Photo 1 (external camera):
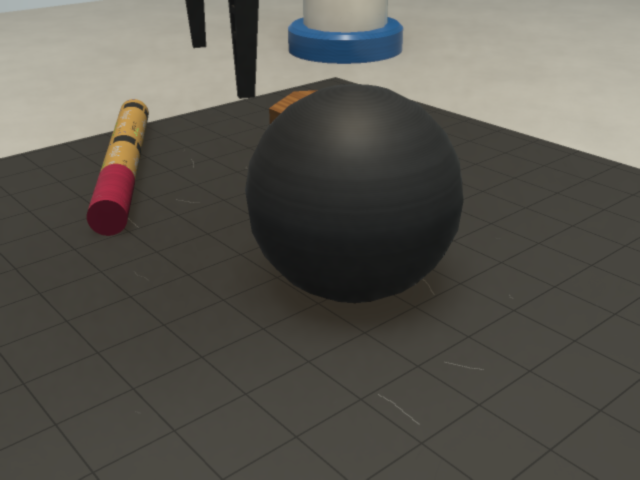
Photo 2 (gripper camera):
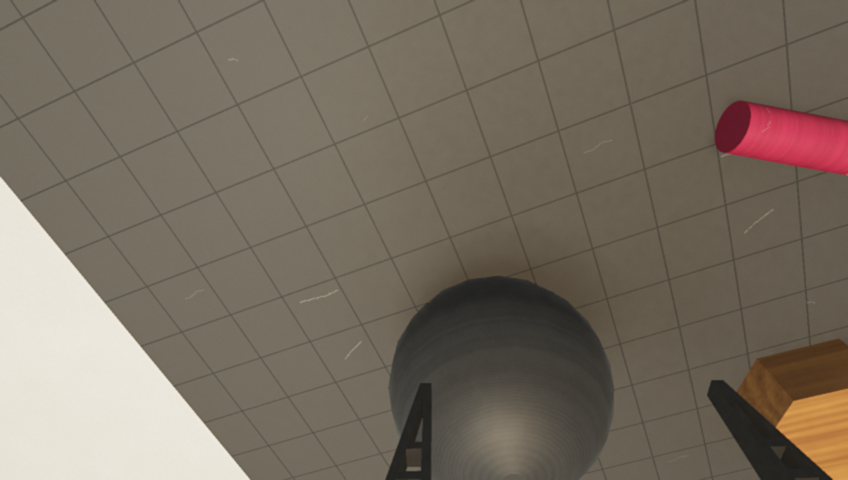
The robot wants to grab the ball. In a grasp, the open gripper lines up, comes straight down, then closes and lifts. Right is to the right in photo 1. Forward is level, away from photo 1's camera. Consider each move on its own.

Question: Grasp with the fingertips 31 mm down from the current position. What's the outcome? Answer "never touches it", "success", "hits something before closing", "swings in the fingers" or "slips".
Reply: never touches it

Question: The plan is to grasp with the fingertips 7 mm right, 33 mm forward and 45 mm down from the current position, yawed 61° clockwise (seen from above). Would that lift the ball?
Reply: No

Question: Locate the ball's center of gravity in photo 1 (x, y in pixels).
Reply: (353, 194)
